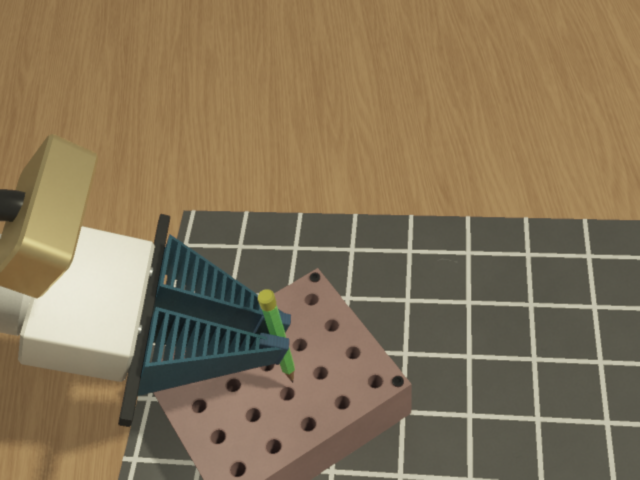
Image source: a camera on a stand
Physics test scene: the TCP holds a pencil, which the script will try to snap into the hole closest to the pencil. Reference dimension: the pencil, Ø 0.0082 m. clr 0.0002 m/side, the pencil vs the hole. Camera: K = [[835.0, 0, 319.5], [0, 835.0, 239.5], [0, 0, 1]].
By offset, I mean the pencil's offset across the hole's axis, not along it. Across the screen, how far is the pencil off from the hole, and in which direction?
4.7 mm to the right
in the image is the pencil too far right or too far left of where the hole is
too far right
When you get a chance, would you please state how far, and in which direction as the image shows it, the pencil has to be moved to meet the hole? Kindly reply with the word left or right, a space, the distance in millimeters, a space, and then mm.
left 4.7 mm
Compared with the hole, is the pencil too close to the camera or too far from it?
Too far
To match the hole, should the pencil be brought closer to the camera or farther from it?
Closer
